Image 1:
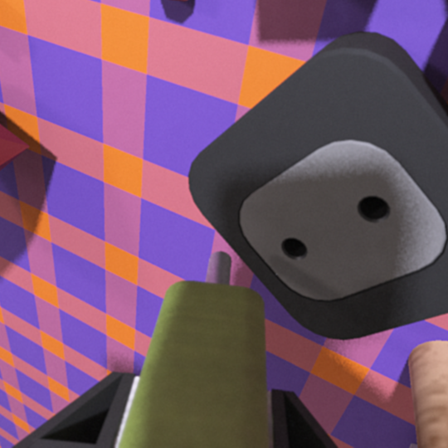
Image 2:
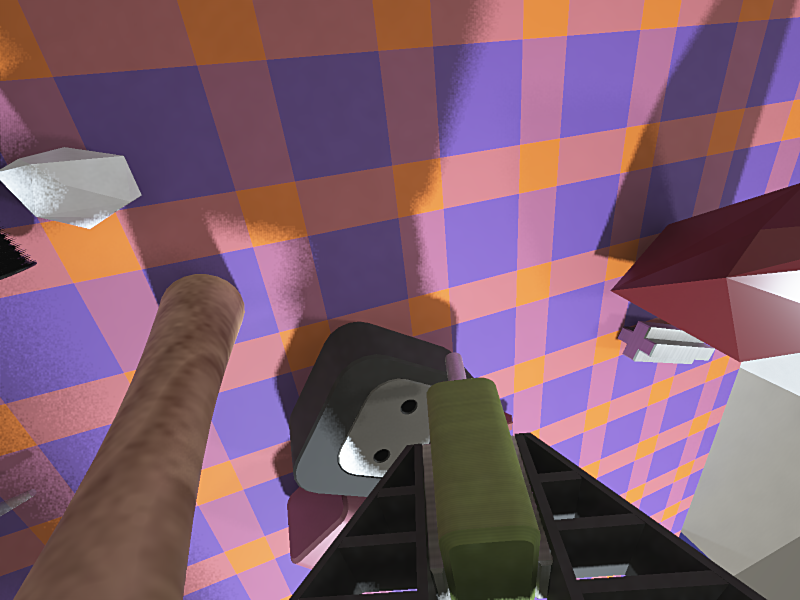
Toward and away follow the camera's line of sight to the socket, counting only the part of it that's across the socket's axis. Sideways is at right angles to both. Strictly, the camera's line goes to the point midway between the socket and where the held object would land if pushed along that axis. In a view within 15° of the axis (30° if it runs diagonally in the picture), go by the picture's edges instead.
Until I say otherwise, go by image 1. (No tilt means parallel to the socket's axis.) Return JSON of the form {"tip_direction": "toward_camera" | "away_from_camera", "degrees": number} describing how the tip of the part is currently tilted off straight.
{"tip_direction": "away_from_camera", "degrees": 9.6}

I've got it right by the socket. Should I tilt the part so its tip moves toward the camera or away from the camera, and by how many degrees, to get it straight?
Tip toward the camera, 9.6°

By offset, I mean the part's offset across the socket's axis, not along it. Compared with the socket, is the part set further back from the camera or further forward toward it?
Further back

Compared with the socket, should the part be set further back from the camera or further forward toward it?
Further forward

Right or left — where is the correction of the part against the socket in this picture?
Right

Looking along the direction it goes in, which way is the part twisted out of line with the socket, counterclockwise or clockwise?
It's twisted 38.8° counterclockwise out of line.

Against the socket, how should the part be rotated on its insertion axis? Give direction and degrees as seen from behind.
Clockwise 38.8°

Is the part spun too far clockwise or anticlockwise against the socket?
anticlockwise

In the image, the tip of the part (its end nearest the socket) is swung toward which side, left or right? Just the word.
left

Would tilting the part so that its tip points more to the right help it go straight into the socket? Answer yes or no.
yes
